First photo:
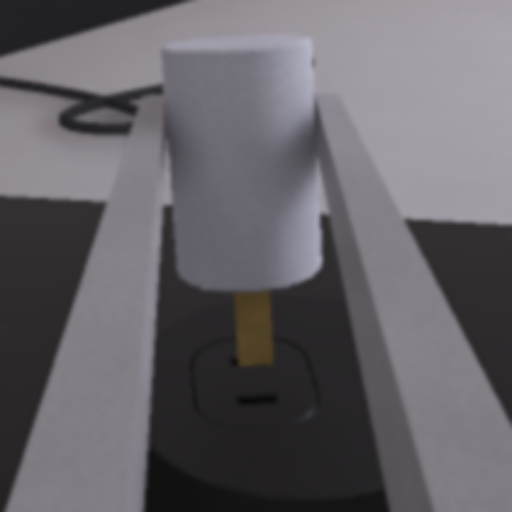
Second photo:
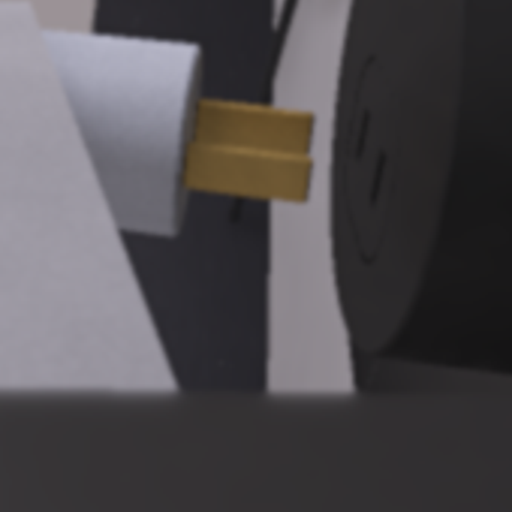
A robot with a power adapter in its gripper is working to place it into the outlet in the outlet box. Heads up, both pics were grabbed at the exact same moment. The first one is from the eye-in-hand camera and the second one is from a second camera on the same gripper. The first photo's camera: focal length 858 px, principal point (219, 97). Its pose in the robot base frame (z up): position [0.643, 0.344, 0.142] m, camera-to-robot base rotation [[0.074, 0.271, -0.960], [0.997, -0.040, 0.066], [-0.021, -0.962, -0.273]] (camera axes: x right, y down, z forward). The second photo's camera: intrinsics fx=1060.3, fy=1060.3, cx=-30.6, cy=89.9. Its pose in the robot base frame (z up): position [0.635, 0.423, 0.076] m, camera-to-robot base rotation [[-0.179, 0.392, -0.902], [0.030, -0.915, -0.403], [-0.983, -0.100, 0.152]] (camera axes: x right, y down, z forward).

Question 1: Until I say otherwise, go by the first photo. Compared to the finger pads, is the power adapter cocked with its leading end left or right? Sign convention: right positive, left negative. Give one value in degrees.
3
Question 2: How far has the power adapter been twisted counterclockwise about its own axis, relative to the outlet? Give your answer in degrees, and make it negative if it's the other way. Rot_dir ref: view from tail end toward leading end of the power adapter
-3
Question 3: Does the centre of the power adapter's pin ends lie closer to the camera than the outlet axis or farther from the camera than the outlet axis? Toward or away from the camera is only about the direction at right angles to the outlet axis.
Closer
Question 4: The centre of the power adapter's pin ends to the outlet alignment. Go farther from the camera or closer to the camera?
Farther
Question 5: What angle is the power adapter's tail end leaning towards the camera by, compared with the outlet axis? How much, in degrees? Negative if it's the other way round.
-7
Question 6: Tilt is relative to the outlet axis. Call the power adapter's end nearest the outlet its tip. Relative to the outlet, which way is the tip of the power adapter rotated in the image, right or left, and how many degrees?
Right, 3 degrees
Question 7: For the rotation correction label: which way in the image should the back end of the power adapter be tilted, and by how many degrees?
Right, 3°
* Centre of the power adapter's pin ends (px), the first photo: (254, 349)
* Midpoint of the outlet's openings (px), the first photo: (253, 378)
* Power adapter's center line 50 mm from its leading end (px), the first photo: (238, 87)
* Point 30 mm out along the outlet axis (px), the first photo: (251, 236)
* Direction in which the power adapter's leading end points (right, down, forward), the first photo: [0.06, 0.99, 0.16]
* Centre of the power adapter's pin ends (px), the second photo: (311, 156)
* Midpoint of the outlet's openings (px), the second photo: (369, 156)
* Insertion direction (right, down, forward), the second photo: [0.98, 0.10, -0.15]
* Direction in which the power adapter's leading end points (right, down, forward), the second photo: [0.96, 0.11, -0.27]
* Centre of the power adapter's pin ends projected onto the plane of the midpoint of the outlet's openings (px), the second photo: (372, 163)
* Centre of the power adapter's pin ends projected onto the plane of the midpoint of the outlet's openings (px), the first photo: (254, 385)
